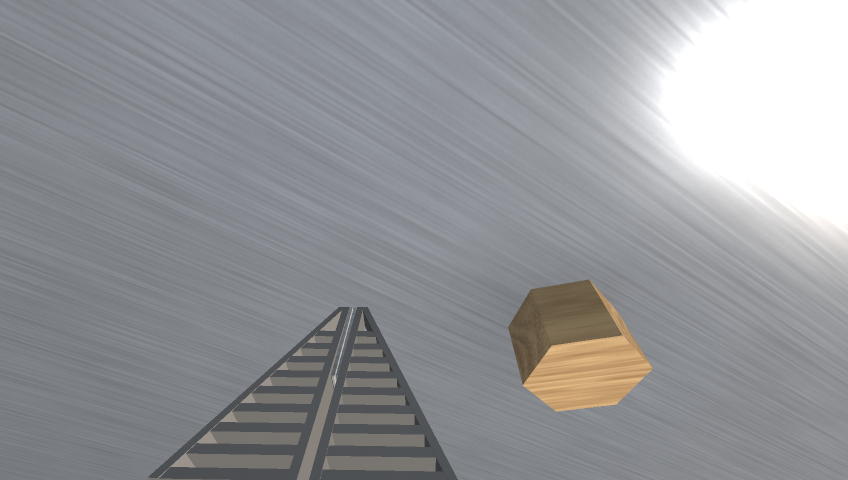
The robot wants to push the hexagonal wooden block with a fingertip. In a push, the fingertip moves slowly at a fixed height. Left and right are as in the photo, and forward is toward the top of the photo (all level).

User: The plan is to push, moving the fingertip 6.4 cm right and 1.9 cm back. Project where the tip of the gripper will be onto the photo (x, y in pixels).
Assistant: (545, 357)

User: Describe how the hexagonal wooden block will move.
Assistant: It slides along with almost no turn.

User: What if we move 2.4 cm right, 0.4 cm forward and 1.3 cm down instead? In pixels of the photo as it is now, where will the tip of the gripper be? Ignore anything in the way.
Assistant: (429, 279)

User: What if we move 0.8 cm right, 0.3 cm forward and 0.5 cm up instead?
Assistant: (376, 317)

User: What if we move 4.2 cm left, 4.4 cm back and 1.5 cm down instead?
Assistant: (273, 362)

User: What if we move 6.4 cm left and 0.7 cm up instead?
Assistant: (138, 328)

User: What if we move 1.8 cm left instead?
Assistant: (298, 314)
